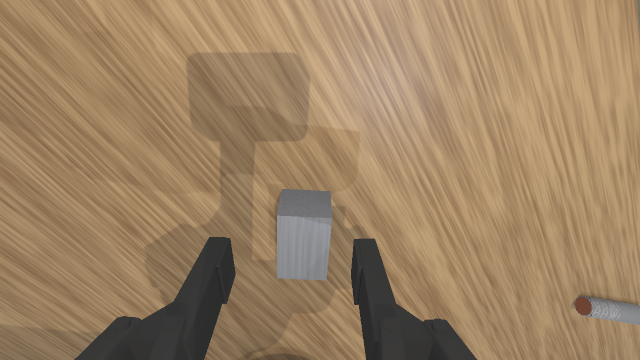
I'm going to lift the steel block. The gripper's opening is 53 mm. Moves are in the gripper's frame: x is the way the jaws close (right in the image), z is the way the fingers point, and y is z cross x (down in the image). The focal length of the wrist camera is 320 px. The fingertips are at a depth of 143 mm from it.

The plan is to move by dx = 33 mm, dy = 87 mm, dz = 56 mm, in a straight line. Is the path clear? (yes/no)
no

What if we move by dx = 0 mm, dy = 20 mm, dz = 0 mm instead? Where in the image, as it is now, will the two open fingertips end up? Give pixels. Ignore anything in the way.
(238, 288) and (349, 289)

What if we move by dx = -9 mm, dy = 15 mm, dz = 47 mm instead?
(239, 220) and (327, 221)

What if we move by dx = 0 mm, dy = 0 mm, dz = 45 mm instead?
(251, 200) and (344, 202)

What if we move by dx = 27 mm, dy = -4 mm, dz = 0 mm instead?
(293, 249) and (413, 250)

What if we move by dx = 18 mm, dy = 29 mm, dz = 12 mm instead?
(279, 282) and (380, 283)

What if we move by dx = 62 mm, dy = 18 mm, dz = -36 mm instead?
(382, 358) and (521, 359)
